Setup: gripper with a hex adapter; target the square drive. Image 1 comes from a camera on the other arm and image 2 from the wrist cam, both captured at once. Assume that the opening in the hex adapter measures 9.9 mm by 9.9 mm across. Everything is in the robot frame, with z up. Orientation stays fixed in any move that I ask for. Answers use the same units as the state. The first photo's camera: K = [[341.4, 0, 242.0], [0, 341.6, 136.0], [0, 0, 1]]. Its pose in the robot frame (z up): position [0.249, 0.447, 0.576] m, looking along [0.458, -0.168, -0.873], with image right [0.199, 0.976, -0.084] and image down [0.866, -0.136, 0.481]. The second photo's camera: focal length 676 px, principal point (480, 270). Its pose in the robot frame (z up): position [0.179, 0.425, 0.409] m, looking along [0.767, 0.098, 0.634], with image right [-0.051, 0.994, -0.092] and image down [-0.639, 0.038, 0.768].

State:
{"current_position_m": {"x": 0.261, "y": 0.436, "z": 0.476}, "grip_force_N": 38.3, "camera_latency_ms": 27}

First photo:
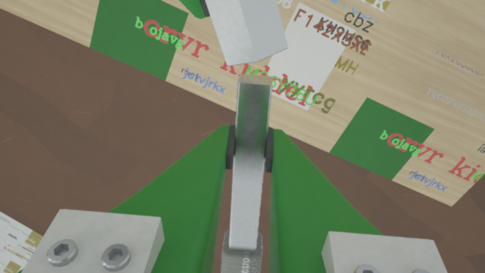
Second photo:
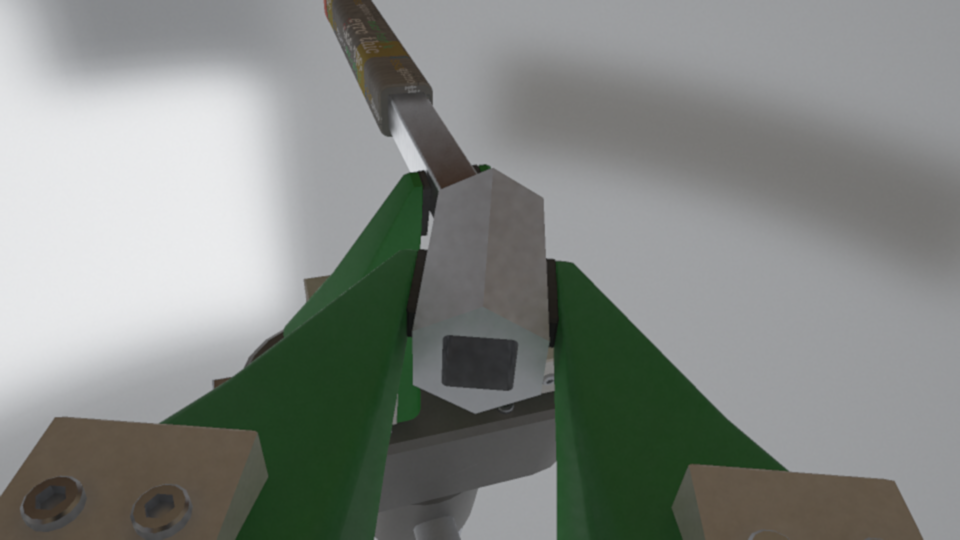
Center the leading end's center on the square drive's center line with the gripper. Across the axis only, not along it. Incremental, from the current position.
{"x": 0.000, "y": 0.000, "z": 0.007}
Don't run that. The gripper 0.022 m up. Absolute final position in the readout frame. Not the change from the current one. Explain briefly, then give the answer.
Now at {"x": 0.261, "y": 0.436, "z": 0.476}
Move by {"x": 0.000, "y": 0.000, "z": 0.022}
x: 0.261 + 0.000 = 0.261
y: 0.436 + 0.000 = 0.436
z: 0.476 + 0.022 = 0.498
Final answer: {"x": 0.261, "y": 0.436, "z": 0.498}
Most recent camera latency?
27 ms
